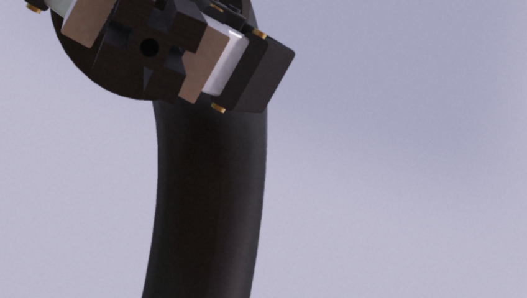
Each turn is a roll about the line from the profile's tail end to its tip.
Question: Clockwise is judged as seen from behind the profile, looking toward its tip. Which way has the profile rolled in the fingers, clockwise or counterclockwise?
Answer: Clockwise

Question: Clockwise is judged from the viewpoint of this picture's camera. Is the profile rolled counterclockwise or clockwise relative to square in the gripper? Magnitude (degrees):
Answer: Counterclockwise, 6°

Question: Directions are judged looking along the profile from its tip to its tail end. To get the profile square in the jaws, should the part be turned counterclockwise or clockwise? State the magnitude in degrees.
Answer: Clockwise, 6°
